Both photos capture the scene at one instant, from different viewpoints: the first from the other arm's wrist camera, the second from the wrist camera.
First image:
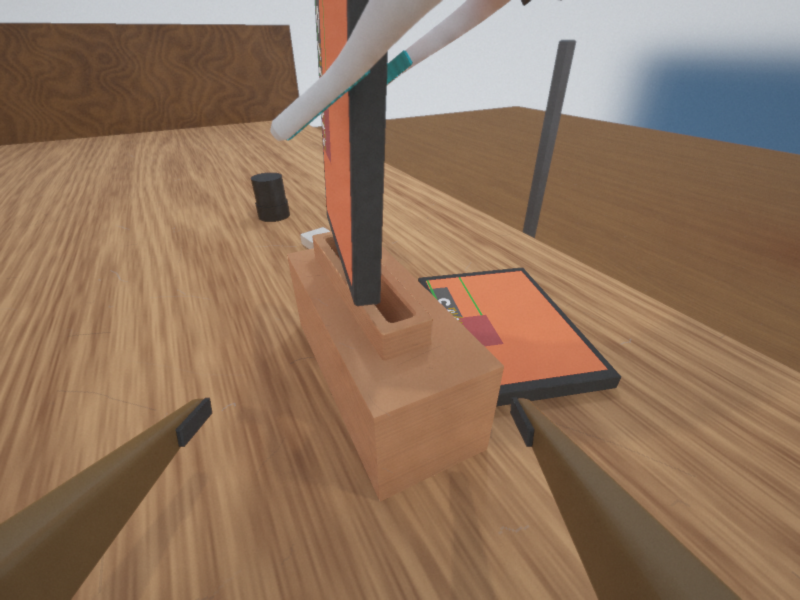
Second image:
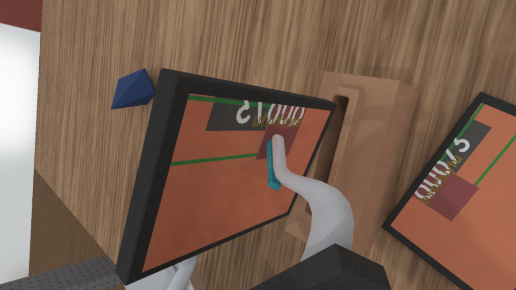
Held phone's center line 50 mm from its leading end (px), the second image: (249, 170)
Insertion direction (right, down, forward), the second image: [0.66, 0.00, 0.75]
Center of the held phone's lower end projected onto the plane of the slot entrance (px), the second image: (315, 159)
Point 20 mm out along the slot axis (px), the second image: (306, 159)
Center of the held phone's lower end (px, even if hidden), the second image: (306, 160)
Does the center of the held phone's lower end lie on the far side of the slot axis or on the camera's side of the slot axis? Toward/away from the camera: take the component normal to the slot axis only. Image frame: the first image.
Camera's side
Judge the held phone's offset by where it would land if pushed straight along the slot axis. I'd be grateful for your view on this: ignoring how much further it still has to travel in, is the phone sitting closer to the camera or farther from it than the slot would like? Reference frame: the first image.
closer
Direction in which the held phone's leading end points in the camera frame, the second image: [0.62, -0.04, 0.78]
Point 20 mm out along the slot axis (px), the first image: (358, 222)
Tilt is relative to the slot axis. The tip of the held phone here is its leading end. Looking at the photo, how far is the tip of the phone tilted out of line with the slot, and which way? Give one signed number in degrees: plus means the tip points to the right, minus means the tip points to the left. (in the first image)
-4°
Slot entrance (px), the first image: (361, 269)
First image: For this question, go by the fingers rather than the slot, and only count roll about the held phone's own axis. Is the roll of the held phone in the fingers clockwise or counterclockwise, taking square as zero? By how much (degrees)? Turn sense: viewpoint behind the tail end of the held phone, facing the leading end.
Counterclockwise, 28°
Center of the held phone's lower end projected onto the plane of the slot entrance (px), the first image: (350, 275)
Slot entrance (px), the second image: (324, 157)
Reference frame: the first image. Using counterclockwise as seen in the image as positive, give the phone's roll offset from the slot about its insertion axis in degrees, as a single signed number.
-11
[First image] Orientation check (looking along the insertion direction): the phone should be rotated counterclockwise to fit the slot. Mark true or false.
True
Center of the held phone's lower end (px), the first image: (348, 252)
